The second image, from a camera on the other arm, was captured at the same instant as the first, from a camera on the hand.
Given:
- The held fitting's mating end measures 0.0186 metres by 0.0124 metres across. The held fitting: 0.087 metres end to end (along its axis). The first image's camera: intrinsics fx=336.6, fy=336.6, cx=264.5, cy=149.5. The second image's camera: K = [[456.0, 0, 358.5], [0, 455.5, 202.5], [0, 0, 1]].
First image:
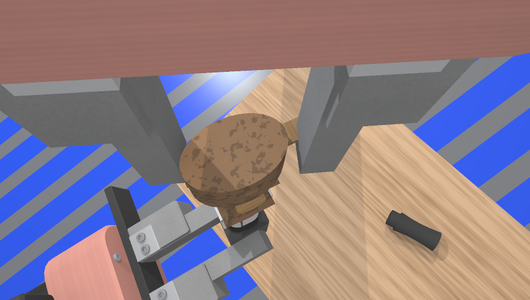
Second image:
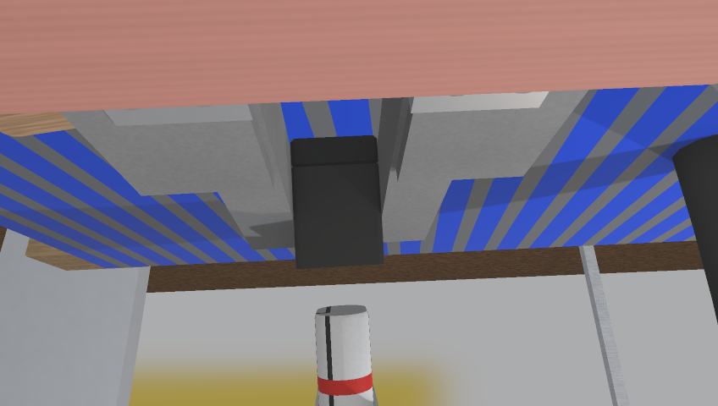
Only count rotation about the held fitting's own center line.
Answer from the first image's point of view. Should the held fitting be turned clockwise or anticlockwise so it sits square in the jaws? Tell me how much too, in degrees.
Clockwise, 22 degrees
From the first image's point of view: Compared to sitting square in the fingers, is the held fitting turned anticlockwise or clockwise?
Anticlockwise
